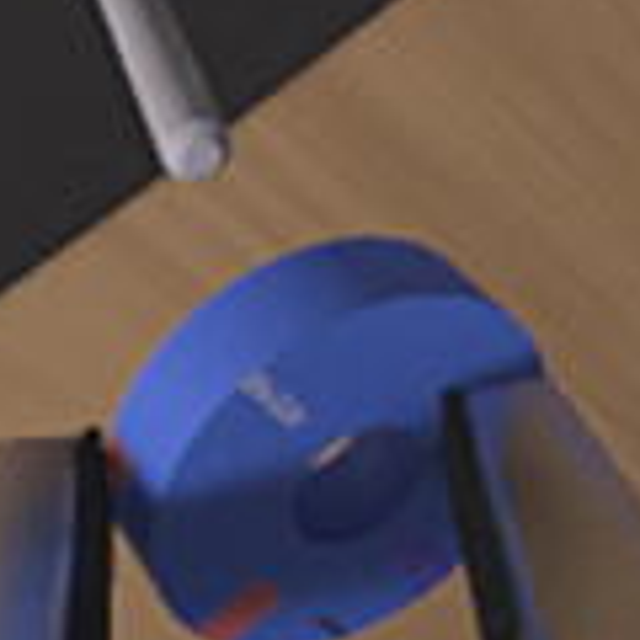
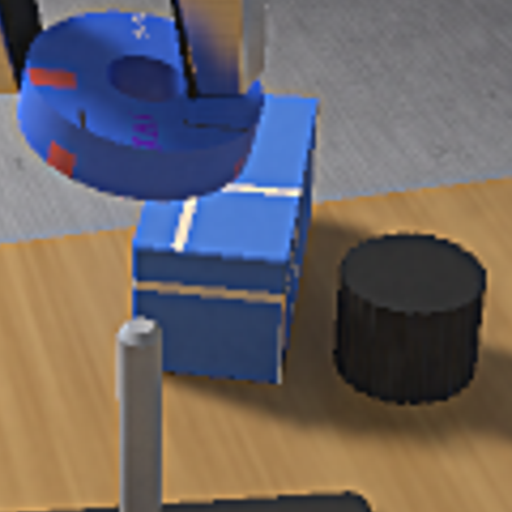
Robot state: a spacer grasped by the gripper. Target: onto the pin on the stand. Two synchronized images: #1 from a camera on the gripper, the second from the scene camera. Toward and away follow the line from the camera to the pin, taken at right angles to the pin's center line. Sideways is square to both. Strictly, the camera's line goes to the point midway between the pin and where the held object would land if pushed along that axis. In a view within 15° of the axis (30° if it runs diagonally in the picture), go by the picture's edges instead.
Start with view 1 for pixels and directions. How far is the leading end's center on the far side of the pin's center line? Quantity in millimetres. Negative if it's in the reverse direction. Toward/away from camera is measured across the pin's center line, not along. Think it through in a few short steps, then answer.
View 1: leading end at [305, 419], pin at [201, 158]
View 2: leading end at [133, 129], pin at [140, 325]
Let g be the gap along the axis, d the offset away from view 1's camera, and s the offset to the right in view 1
s ≈ -0.7 mm
In view 1 it looks 21.2 mm out along the axis: 0.56 g + 0.83 d = 21.2
In view 2 it looks 26.7 mm out along the axis: 0.81 g - 0.58 d - 0.09 s = 26.7
Solving: g = 34.5 mm, d = 2.3 mm
Answer: 2.3
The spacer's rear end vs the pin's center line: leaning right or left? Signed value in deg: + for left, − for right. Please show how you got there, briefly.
Leading end at [305, 419]
10 mm back along its center line: [371, 498]
If it were straight, that would be at [343, 507]
The difference has a component of 28.9 px right
At about 14.39 px/mm, that's 28.9 / 14.39 = 2.0 mm
Its rear end leans asin(2.0 / 10) = 12° that way, so its leading end points left
Answer: -12
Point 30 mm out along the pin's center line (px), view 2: [141, 149]
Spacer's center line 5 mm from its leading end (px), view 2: [140, 99]
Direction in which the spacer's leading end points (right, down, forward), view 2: [-0.15, 0.76, 0.63]
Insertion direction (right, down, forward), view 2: [0.04, 0.83, 0.56]
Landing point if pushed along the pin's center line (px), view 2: [133, 334]
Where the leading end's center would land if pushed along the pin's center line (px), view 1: [202, 181]
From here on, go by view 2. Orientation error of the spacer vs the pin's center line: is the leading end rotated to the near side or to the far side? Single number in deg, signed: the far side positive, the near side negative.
5
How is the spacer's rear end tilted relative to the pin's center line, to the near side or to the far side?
Near side
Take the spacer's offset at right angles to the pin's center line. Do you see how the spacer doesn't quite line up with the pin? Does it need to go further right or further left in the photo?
It needs to go further right.
